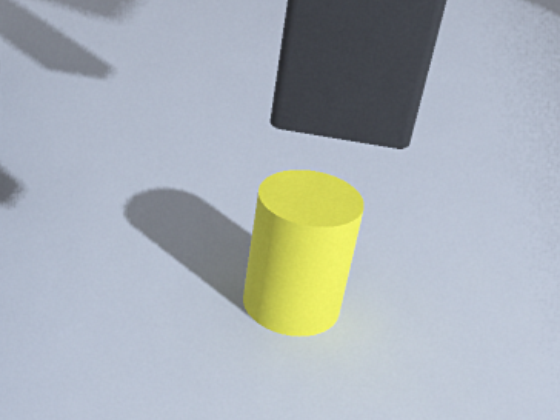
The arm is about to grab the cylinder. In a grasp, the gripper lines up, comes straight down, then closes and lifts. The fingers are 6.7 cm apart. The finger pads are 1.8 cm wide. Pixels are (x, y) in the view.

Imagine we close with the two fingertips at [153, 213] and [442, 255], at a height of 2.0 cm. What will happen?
It's held firmly, and lifts cleanly.
